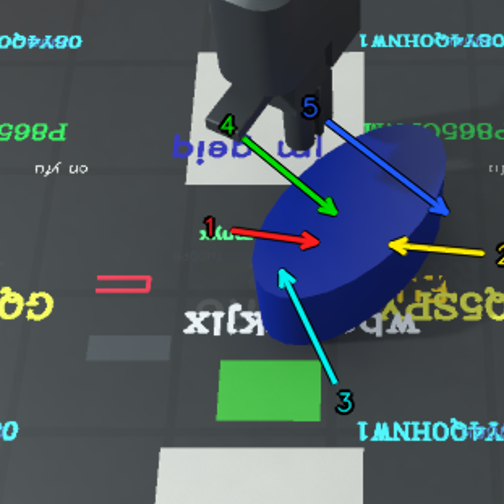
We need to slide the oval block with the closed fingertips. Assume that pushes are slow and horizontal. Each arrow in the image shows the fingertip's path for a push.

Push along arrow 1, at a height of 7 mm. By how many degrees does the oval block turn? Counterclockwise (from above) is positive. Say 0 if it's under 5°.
0
